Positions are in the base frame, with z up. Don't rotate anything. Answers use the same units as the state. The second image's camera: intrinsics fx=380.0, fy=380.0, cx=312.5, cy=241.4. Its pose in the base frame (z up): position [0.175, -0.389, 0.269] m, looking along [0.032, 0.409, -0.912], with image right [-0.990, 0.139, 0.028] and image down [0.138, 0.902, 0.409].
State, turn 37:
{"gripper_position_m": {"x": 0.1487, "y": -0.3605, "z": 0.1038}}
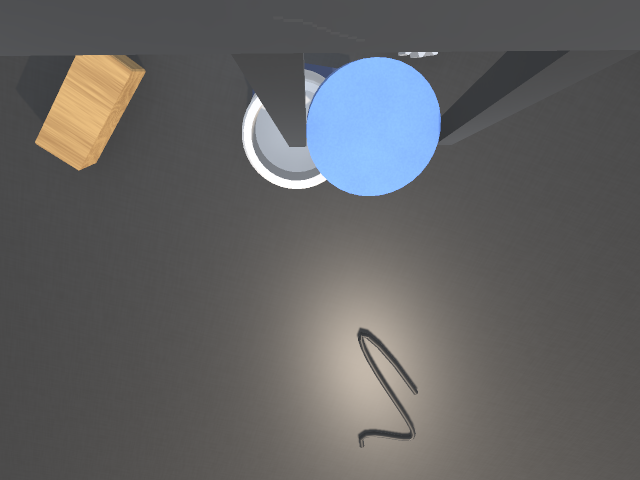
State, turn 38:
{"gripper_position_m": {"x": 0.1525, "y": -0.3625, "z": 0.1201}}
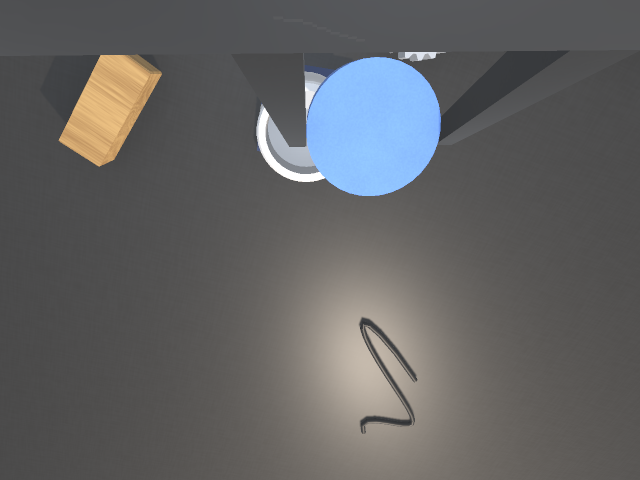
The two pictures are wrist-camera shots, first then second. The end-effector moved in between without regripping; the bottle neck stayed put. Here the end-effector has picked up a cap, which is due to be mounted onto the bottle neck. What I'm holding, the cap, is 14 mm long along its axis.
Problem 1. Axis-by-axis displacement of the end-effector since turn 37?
{"x": 0.0038, "y": -0.0020, "z": 0.0163}
